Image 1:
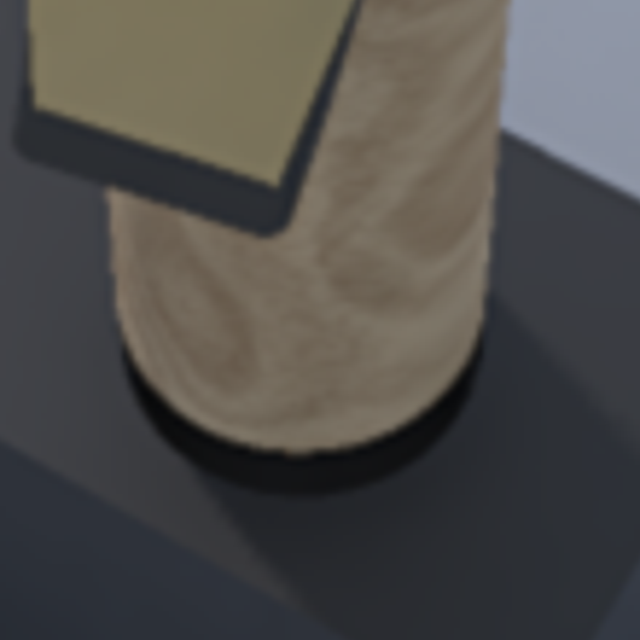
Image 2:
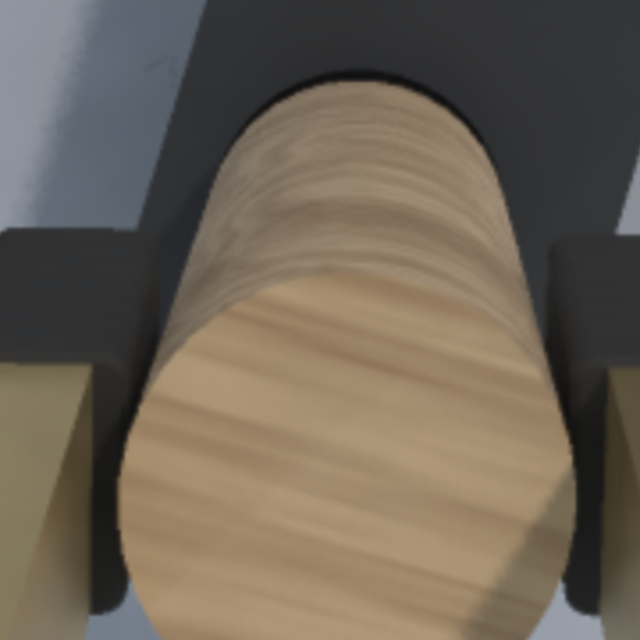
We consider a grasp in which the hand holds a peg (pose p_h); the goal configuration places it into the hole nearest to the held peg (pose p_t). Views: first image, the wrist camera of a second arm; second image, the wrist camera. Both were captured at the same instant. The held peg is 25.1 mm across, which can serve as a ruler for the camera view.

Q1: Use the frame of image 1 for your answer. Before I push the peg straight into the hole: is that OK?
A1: Yes. It's lined up and straight, so slide it straight in.
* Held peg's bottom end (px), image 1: (301, 283)
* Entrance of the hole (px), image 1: (302, 330)
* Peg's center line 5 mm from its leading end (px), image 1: (301, 245)
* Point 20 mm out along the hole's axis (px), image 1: (303, 179)
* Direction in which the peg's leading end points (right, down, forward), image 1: [-0.02, 0.62, 0.78]
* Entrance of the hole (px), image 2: (357, 216)
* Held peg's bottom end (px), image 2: (356, 231)
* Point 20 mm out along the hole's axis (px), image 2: (356, 267)
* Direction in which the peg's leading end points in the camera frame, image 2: [-0.05, 0.02, 1.00]
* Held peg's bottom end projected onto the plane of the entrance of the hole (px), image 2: (356, 215)
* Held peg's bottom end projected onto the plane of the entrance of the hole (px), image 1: (300, 331)
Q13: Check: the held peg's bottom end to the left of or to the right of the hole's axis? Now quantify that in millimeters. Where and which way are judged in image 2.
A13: Left, 0.1 mm
